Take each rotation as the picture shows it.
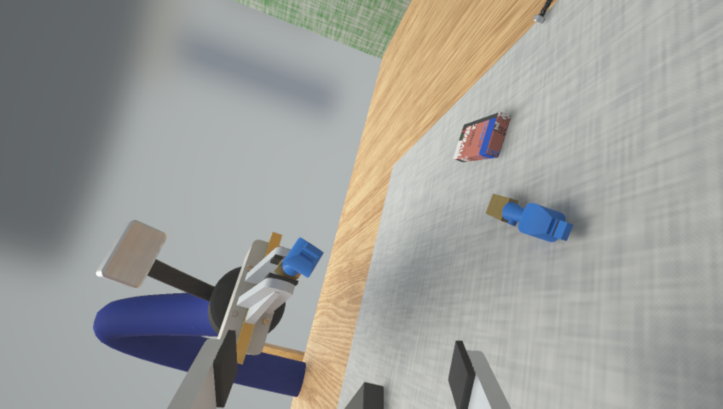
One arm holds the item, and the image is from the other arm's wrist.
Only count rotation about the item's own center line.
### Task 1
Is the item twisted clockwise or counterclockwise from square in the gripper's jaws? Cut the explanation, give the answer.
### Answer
clockwise

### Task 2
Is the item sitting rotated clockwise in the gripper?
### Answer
yes
